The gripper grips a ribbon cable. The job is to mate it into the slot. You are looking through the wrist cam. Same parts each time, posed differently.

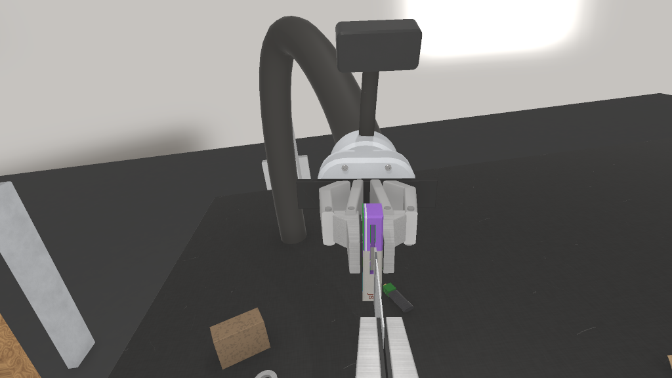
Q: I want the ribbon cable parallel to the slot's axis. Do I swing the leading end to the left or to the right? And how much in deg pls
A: 0 degrees
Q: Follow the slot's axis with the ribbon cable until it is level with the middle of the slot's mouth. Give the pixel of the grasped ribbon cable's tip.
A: [372, 250]
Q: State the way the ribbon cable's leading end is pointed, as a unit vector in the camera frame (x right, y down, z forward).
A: [0.02, -0.38, 0.93]

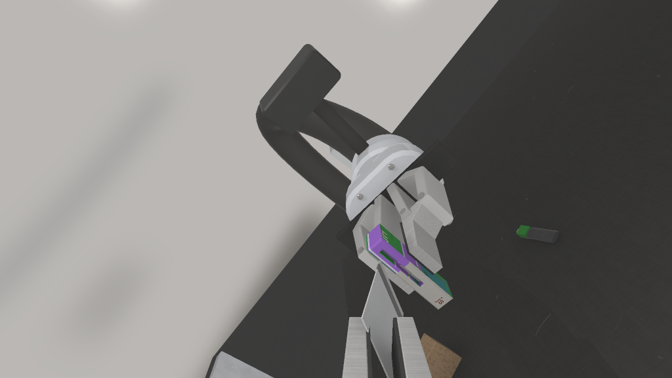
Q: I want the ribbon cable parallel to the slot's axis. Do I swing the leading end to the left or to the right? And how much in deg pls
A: 9 degrees left
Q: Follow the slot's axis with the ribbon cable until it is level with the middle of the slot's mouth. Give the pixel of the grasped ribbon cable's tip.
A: [388, 270]
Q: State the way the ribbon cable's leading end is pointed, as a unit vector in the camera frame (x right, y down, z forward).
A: [0.21, -0.21, 0.96]

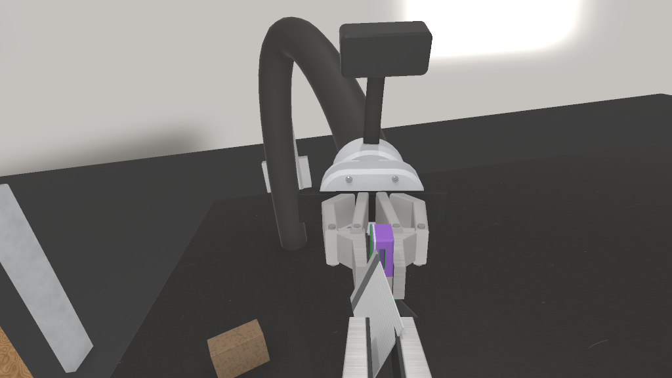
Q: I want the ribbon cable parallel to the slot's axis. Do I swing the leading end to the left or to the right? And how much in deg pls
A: 7 degrees right
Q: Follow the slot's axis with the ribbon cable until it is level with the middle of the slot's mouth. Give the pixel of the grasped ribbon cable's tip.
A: [363, 273]
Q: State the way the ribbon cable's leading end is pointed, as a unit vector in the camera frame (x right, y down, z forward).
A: [-0.11, -0.37, 0.92]

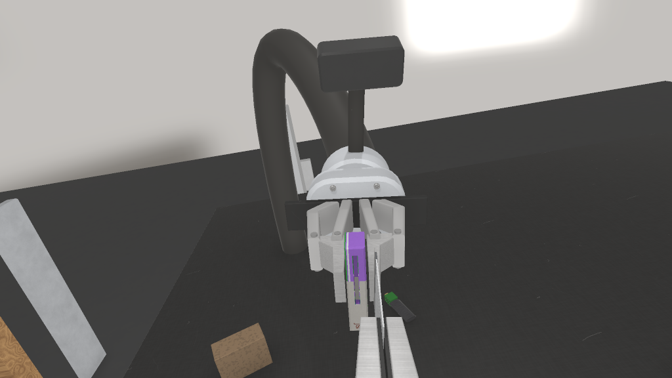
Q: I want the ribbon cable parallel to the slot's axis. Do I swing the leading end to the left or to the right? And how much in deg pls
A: 0 degrees
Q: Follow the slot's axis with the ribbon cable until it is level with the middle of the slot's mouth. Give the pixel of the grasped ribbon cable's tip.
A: [373, 260]
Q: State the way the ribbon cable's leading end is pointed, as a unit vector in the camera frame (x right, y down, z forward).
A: [0.02, -0.38, 0.93]

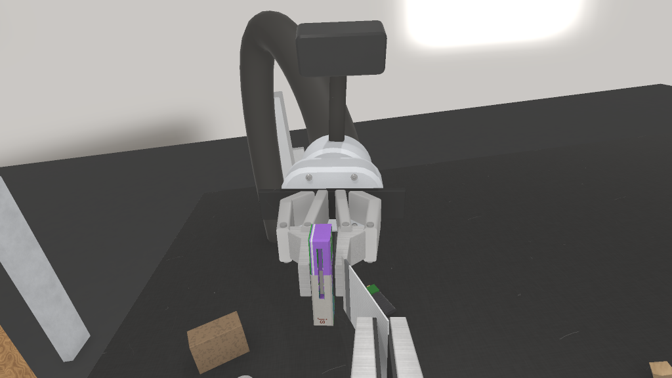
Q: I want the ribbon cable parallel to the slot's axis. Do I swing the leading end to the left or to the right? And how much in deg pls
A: 19 degrees right
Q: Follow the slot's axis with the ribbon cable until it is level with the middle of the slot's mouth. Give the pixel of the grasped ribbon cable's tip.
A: [344, 272]
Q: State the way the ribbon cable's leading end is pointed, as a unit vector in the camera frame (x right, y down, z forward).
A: [-0.31, -0.27, 0.91]
